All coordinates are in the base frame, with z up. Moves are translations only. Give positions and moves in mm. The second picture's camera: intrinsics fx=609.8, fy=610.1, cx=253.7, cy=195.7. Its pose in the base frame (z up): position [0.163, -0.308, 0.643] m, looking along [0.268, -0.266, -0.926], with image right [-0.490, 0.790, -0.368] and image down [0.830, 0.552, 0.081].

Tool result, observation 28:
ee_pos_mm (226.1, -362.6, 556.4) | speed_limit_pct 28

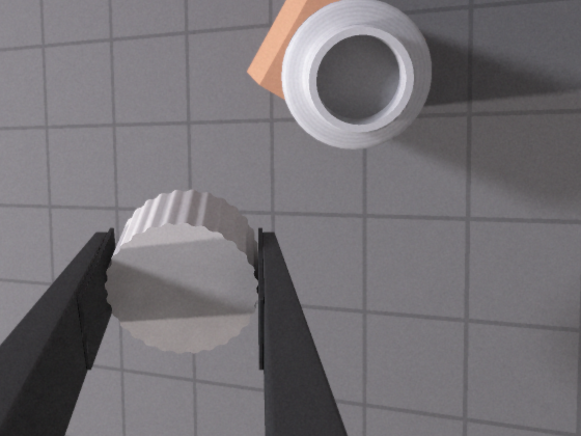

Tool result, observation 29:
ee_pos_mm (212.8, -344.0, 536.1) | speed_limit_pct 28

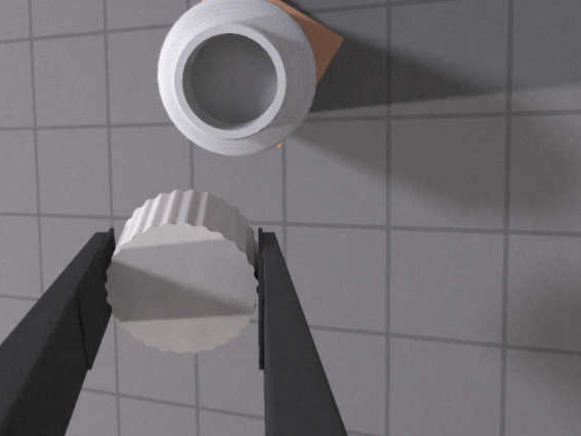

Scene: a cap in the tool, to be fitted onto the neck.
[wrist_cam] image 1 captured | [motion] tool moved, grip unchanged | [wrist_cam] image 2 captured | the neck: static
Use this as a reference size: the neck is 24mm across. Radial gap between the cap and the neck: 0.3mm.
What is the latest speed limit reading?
28%
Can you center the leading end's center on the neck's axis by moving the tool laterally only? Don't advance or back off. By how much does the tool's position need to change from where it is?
(-33.2, -9.4, 3.4)
